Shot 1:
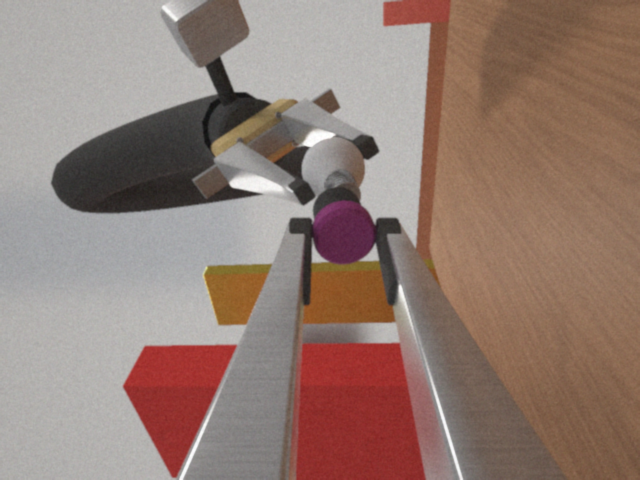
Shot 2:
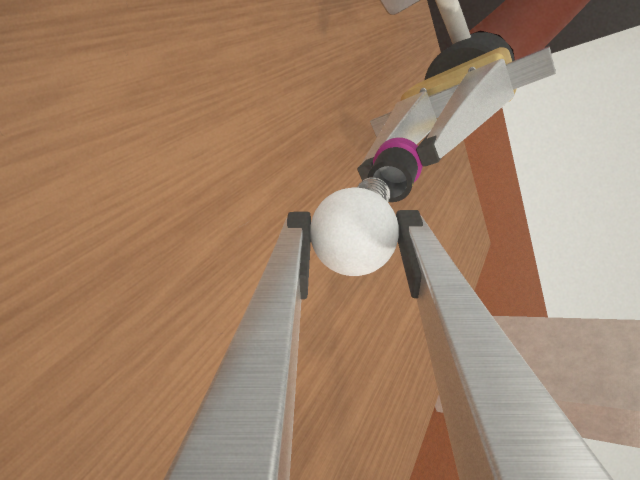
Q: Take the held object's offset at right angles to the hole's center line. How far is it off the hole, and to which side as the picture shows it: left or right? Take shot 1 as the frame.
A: 5 mm to the right
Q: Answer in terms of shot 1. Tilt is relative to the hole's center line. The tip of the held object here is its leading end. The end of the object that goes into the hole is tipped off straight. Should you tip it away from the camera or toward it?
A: toward
